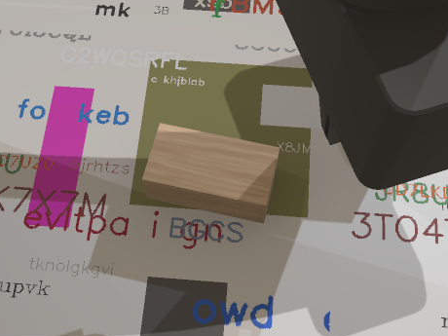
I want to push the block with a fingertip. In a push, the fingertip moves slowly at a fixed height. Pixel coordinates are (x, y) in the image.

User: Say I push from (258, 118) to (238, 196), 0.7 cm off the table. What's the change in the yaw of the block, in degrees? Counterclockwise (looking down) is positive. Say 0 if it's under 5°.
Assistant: -47
